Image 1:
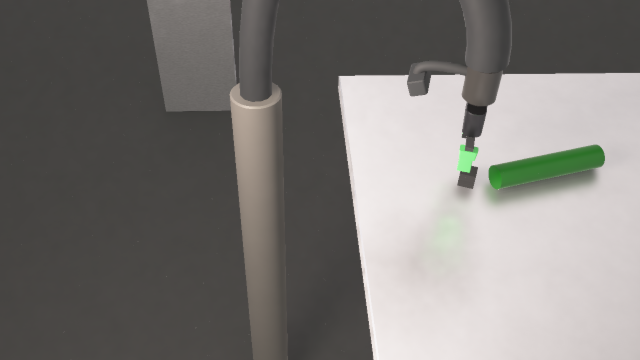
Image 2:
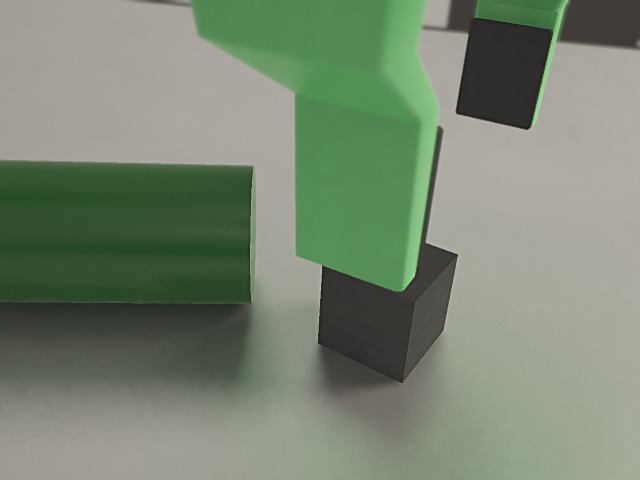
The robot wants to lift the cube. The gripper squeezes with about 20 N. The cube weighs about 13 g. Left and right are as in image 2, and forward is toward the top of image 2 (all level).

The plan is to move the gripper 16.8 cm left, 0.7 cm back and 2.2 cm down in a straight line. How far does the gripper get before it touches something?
About 11.6 cm
